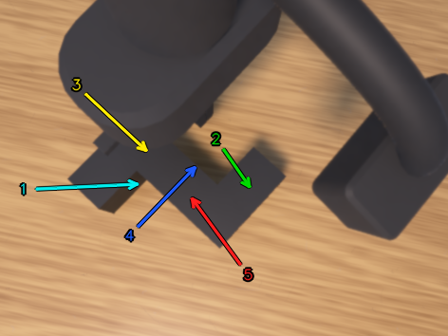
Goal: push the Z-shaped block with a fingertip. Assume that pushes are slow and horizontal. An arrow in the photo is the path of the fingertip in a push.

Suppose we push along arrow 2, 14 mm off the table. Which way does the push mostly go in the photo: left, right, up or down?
down

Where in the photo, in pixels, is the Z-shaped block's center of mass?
(180, 182)

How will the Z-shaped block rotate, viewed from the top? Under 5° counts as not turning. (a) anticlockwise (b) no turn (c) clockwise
c
